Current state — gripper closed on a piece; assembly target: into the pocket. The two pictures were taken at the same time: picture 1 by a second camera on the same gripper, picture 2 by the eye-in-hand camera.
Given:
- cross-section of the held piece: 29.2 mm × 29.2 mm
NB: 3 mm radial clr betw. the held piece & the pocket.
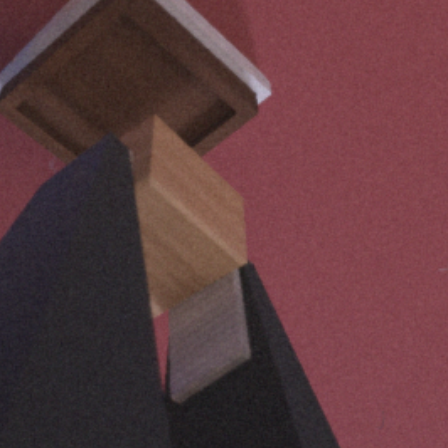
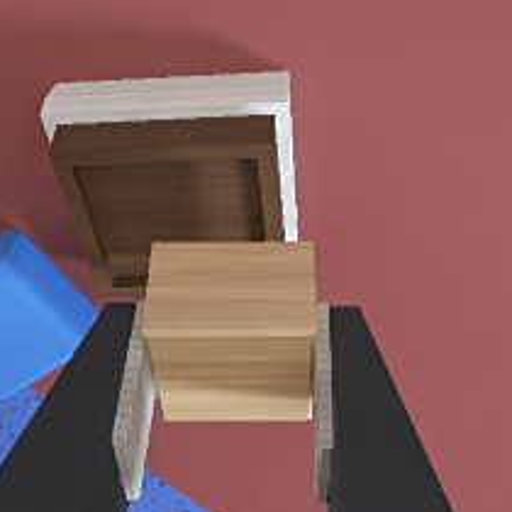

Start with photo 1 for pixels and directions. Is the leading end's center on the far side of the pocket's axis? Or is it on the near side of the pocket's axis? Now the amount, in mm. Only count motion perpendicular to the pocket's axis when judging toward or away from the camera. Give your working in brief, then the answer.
Photo 1: leading end at (148, 188), pocket at (126, 110)
Photo 2: leading end at (235, 289), pocket at (178, 228)
Let g be the gap along the axis, d the offset away from photo 1's camera, and s the offset to the right in photo 1
s ≈ 6.6 mm
In photo 1 it looks 16.2 mm out along the axis: 0.55 g + 0.83 d - 0.03 s = 16.2
In photo 2 it looks 12.7 mm across the axis (right is positive): 0.81 d + 0.59 s = 12.7
Solving: g = 13.4 mm, d = 10.9 mm
=> Far side, 10.9 mm
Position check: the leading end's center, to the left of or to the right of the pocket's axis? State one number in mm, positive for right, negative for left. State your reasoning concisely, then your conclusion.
Leading end at (148, 188), pocket at (126, 110)
Gap along the axis ≈ 13.3 mm
Pushed straight in, it lands at (151, 152)
Its miss has a component of 29.2 px right
Scale that way ≈ 4.39 px/mm
Offset = 29.2 / 4.39 = 6.7 mm
=> +6.7
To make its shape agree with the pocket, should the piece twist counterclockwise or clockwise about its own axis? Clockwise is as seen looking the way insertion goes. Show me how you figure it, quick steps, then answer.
Across its leading end, its midline runs from (102, 218) to (197, 156)
Matched to the pocket, that would run from (105, 221) to (194, 154)
So it's rolled about 4° clockwise
=> Counterclockwise
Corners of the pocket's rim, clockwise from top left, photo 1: (14, 108), (125, 11), (237, 113), (128, 197)
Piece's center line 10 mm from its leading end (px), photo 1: (146, 220)
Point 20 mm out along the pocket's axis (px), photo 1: (119, 164)
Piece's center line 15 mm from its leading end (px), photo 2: (234, 352)
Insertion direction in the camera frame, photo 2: [0.02, -0.76, 0.65]
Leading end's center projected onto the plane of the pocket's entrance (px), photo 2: (238, 240)
